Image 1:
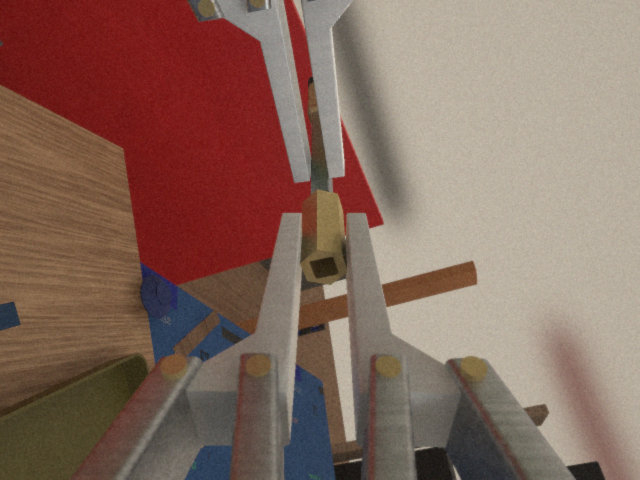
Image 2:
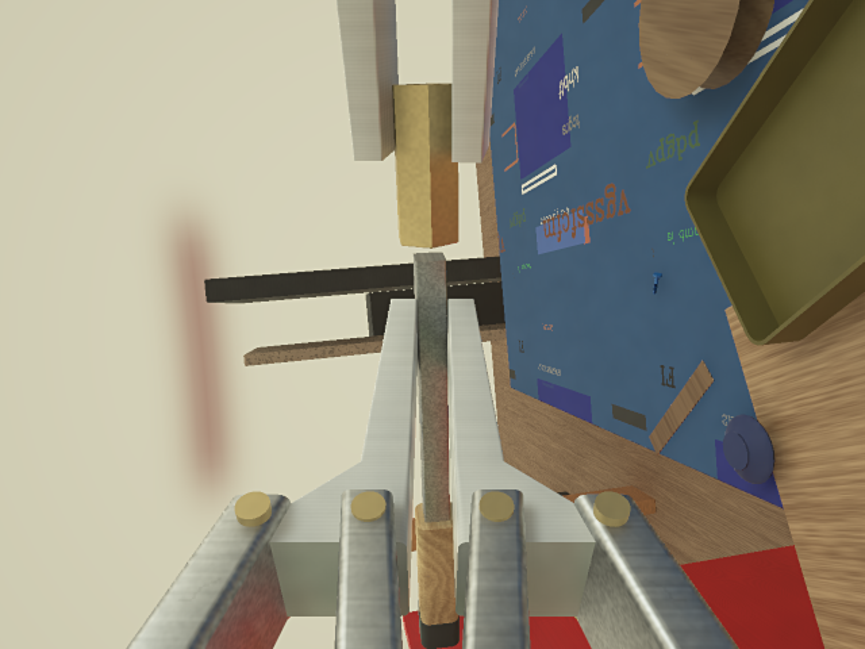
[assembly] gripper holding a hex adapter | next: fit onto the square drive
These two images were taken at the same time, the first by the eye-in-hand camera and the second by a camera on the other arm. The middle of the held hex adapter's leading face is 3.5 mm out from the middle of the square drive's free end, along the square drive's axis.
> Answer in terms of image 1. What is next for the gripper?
It's lined up and straight, so push it straight on.
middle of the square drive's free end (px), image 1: (322, 200)
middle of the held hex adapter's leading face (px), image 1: (322, 205)
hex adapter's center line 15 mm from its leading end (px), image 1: (323, 234)
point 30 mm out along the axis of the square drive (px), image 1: (323, 259)
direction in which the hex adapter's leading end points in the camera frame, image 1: [-0.01, -0.62, 0.78]
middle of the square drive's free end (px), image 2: (429, 256)
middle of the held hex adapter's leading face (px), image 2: (428, 240)
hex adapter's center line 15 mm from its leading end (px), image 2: (426, 165)
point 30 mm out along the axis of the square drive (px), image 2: (425, 104)
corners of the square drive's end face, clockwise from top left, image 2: (412, 253), (442, 251), (446, 260), (415, 261)
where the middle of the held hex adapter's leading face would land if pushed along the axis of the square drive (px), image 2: (428, 256)
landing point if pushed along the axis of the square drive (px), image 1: (322, 199)
